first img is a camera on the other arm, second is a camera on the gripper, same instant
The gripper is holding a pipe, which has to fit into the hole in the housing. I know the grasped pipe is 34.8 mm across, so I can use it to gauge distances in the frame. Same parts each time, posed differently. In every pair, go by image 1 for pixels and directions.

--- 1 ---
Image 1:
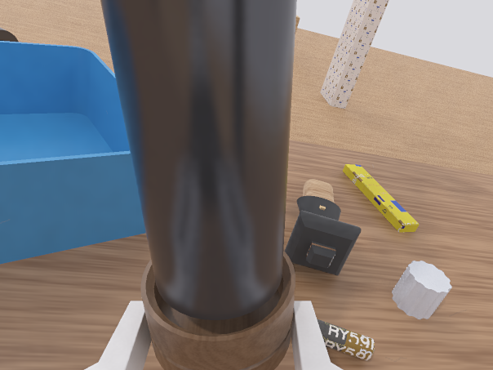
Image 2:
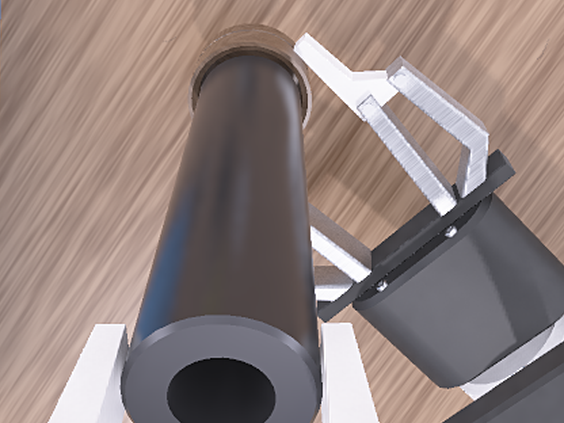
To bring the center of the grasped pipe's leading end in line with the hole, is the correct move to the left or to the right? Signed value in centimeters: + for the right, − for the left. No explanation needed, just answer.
0.0
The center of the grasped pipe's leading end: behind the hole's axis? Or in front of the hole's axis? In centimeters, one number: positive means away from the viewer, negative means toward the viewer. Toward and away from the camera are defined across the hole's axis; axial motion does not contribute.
0.0
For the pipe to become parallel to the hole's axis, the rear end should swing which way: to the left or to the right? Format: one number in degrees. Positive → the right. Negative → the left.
0
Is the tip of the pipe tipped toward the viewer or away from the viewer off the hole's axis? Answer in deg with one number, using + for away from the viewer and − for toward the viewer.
0
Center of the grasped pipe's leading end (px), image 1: (219, 268)
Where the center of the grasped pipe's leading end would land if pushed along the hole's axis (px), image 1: (219, 275)

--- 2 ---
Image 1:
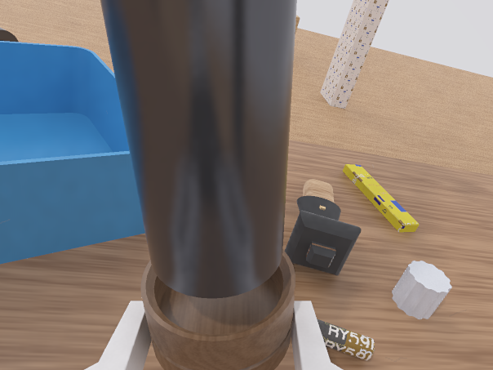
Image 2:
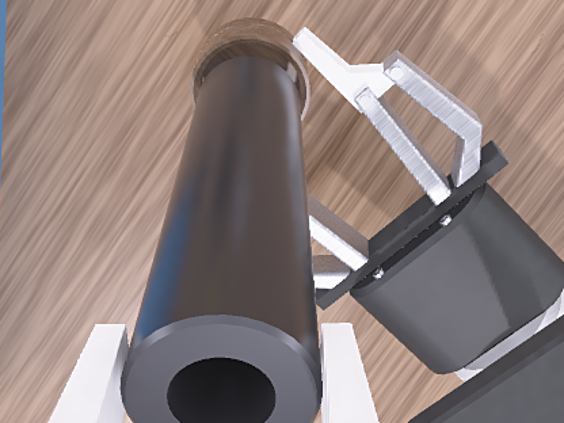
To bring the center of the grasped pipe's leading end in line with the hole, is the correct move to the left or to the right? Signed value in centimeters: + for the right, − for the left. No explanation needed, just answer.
0.0
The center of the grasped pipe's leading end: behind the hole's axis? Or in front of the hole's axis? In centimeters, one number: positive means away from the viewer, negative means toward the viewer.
0.0
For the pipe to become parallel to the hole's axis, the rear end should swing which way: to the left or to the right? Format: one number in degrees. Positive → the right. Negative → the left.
0
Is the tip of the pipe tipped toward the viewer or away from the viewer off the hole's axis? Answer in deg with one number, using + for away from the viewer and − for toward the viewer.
0
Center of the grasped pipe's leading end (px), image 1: (217, 247)
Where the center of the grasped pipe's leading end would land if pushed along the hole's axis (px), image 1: (219, 275)

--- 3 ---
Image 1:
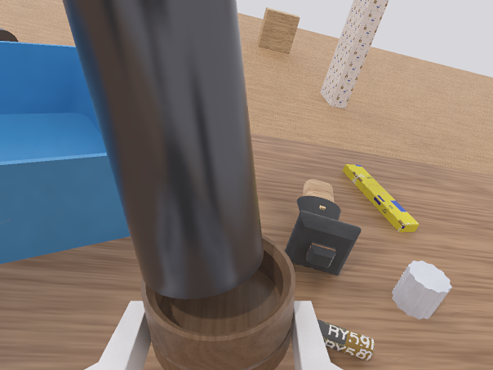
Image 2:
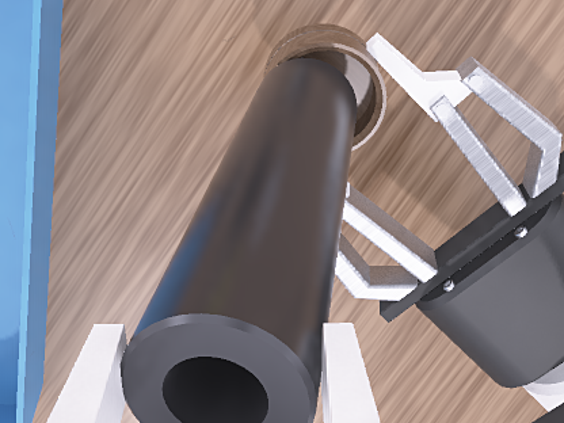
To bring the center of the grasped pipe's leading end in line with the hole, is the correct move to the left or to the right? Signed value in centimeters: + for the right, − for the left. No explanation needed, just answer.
0.4
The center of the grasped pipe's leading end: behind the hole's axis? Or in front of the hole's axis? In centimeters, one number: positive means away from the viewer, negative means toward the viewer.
0.5
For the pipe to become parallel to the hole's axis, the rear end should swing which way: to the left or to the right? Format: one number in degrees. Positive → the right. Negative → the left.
5
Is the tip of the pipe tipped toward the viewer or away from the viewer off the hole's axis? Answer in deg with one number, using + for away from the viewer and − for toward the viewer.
-8
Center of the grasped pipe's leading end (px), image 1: (202, 256)
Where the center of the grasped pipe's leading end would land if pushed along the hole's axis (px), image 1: (203, 264)

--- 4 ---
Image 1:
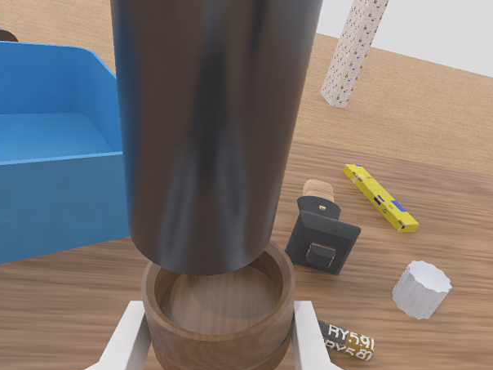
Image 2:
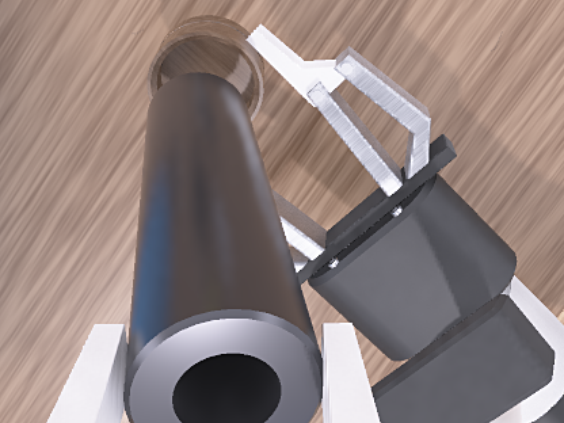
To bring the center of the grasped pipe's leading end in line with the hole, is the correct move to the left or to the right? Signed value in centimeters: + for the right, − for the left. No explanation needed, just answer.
0.3
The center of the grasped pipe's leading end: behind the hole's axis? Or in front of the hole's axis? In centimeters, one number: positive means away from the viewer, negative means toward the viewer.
-0.2
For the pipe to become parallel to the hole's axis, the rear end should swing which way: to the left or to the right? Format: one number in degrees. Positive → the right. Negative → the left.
-7
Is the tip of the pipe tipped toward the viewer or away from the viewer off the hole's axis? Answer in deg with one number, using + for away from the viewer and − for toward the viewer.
5
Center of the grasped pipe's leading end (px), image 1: (201, 220)
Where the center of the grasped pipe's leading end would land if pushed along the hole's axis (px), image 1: (207, 280)

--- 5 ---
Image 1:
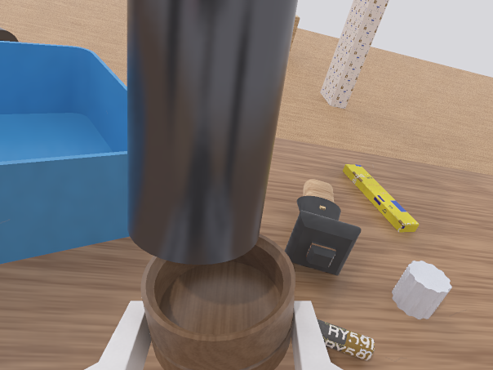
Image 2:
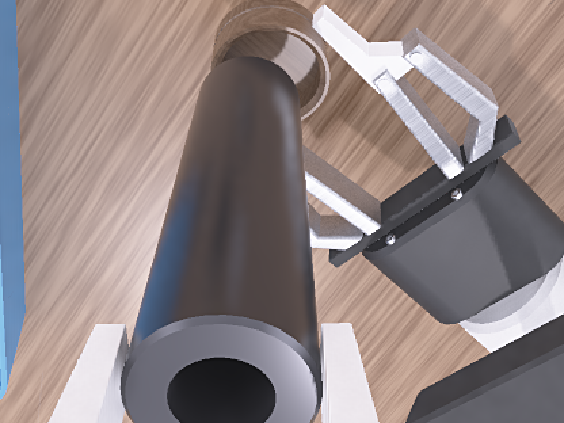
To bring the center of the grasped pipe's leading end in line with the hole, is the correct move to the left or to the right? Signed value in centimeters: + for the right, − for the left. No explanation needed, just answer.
0.5
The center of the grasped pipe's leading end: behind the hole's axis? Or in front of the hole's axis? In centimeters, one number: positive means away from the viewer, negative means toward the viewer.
0.5
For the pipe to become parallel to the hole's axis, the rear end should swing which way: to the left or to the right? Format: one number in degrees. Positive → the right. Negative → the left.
-9
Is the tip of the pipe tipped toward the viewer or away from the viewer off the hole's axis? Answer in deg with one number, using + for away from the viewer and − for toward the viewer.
-7
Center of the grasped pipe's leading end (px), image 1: (195, 225)
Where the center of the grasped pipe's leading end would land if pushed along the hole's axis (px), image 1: (199, 264)
